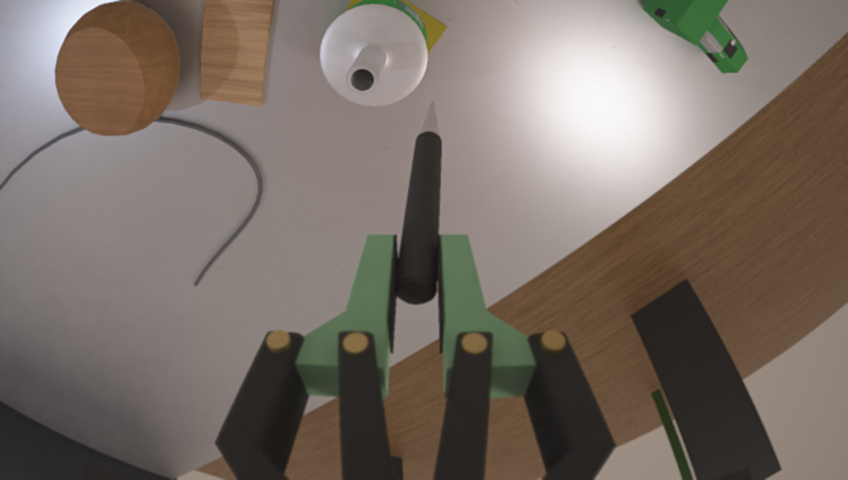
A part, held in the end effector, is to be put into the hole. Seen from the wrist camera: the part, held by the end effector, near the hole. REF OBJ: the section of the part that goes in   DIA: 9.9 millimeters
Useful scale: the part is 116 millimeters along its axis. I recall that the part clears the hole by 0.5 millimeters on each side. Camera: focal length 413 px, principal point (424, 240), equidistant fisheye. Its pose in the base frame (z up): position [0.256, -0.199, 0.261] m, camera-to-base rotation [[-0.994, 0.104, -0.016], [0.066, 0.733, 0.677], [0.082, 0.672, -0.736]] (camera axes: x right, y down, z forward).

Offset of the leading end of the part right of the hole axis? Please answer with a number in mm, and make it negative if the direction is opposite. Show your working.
Tip at (432, 103), hole at (362, 79)
Gap along the axis ≈ 3.5 mm
Pushed straight in, it lands at (432, 100)
Its miss has a component of 72.7 px right
Scale that way ≈ 2.15 px/mm
Offset = 72.7 / 2.15 = 33.8 mm
Answer: 33.8

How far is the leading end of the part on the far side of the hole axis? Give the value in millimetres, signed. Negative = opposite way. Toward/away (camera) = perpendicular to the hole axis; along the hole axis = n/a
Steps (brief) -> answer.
Tip at (432, 103), hole at (362, 79)
Gap along the axis ≈ 3.5 mm
Pushed straight in, it lands at (432, 100)
Its miss has a component of 8.7 px away from the camera
Scale that way ≈ 2.0 px/mm
Offset = 8.7 / 2.0 = 4.4 mm
Answer: 4.4

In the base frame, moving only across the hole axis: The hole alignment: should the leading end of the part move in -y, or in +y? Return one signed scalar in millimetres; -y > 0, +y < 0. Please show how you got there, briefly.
Move right ≈ -33.8 mm, along [-0.96, 0.26, 0.09]
Move away from the camera ≈ -4.4 mm, along [0.26, 0.96, 0.04]
y: -33.8 × 0.26 + -4.4 × 0.96 = -13.0 mm
Answer: 13.0

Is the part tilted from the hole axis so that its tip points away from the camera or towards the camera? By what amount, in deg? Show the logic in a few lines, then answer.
If it were straight, the part would be seen about 20° from end-on
It's seen about 22° from end-on
Its back end leans 22 - 20 = 2° away from the camera, so its tip points towards the camera
Answer: 2° towards

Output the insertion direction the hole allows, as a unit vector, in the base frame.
[-0.08, 0.06, -1.00]

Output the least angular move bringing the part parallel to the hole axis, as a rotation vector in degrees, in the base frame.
[1, -3, 0]

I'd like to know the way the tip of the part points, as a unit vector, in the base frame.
[-0.13, 0.04, -0.99]

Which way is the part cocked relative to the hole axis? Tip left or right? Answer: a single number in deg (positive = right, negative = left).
3

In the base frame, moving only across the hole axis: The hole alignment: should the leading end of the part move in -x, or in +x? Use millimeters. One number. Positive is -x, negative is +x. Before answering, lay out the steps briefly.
Move right ≈ -33.8 mm, along [-0.96, 0.26, 0.09]
Move away from the camera ≈ -4.4 mm, along [0.26, 0.96, 0.04]
x: -33.8 × -0.96 + -4.4 × 0.26 = 31.3 mm
Answer: -31.3
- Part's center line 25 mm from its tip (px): (430, 125)
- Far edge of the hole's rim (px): (360, 90)
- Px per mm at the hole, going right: 2.1
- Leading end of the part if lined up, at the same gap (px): (361, 82)
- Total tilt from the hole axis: 3°
